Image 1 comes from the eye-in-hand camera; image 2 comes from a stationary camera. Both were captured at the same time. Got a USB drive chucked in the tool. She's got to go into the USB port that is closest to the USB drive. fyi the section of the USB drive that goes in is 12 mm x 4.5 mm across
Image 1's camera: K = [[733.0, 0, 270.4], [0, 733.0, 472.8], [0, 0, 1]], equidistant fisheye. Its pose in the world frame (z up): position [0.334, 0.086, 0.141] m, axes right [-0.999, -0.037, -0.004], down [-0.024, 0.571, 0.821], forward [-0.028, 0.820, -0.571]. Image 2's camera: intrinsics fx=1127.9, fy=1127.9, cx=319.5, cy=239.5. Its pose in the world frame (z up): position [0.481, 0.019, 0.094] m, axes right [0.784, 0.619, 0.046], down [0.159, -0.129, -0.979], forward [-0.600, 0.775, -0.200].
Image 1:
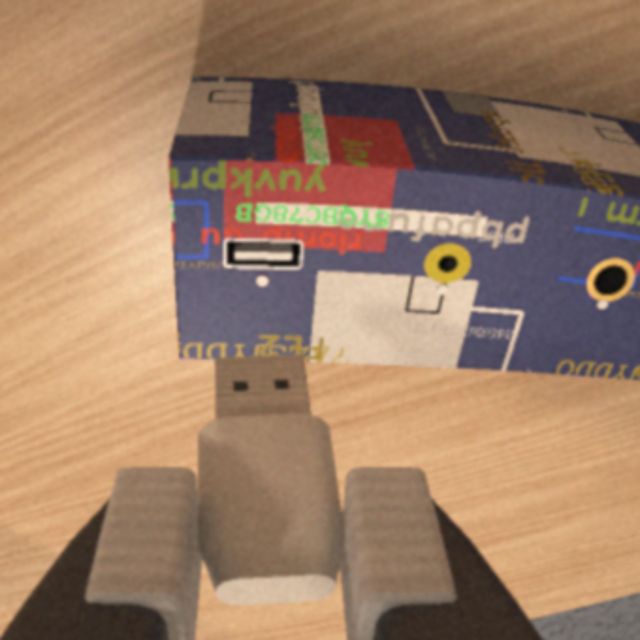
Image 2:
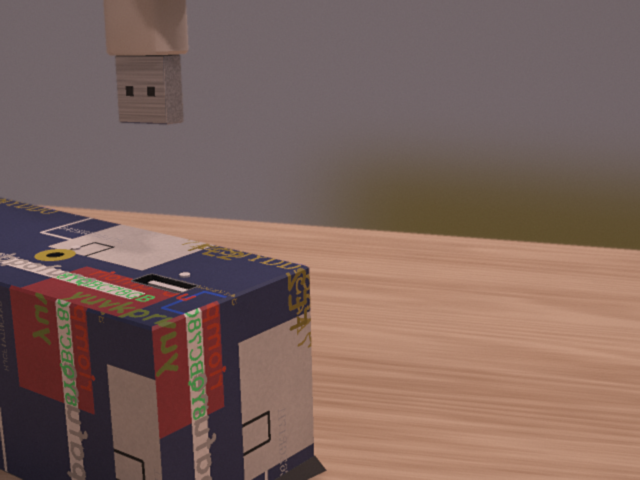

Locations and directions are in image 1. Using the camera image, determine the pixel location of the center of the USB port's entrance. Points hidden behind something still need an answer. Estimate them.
(263, 253)

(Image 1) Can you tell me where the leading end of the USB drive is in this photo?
(259, 366)

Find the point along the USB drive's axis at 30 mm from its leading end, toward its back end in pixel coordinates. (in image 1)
(273, 559)

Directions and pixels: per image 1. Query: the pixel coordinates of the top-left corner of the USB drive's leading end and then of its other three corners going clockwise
(213, 356), (303, 352), (302, 376), (215, 380)

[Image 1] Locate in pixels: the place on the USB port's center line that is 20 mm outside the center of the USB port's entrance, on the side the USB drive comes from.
(262, 325)

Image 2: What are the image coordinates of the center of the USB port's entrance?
(164, 283)

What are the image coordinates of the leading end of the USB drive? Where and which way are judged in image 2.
(151, 122)

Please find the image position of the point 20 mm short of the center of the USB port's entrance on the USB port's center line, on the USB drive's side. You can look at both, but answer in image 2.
(157, 179)

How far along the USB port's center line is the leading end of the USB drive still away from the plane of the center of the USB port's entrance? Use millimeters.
30.7 mm

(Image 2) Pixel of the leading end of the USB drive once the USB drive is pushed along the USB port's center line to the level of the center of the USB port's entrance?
(161, 285)

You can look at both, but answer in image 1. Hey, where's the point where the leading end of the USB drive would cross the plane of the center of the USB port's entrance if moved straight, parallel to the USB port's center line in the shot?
(261, 248)

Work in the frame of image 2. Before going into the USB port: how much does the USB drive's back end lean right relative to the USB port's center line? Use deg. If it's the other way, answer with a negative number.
0

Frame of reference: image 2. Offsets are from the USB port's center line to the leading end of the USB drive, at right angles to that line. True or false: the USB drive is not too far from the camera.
True

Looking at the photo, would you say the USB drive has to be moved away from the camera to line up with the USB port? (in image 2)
Yes

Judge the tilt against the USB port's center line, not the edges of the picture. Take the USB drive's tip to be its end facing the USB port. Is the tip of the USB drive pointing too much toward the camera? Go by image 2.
Yes

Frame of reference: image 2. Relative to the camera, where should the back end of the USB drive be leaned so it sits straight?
Toward the camera
